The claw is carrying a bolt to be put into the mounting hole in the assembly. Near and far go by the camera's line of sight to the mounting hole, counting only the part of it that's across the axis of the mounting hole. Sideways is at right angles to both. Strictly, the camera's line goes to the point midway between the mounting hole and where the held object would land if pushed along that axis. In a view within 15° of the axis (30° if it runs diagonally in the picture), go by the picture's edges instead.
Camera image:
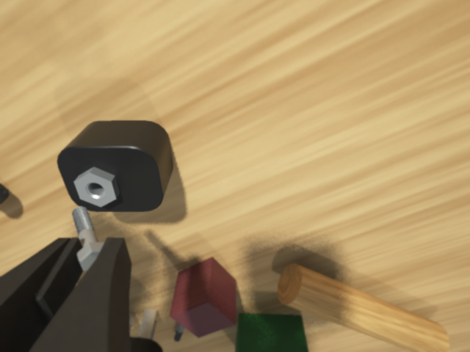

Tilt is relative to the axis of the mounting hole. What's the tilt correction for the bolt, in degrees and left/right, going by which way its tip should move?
26° right
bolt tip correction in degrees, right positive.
26
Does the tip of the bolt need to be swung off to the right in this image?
Yes.
